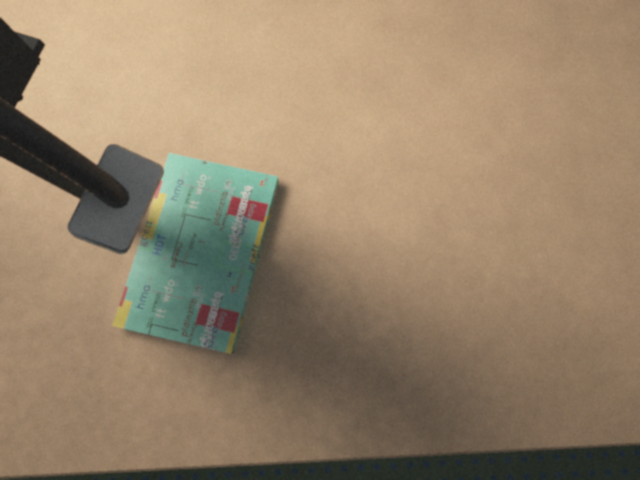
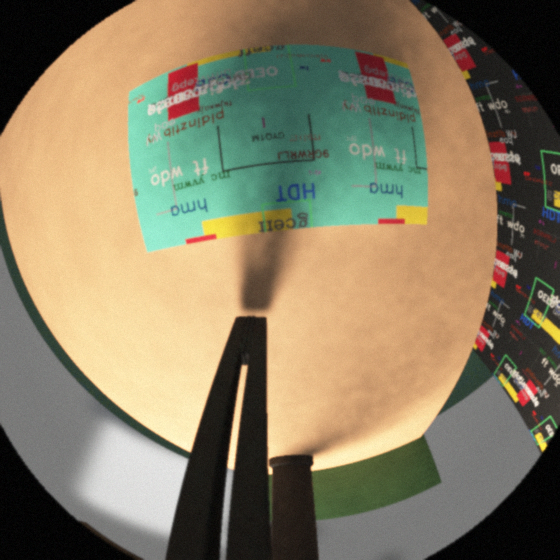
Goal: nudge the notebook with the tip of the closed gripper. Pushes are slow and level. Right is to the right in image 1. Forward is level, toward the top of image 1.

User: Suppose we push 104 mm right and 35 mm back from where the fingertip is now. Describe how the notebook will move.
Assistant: It slides, and turns clockwise by about 20° (seen from above).

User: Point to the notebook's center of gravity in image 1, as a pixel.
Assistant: [200, 249]
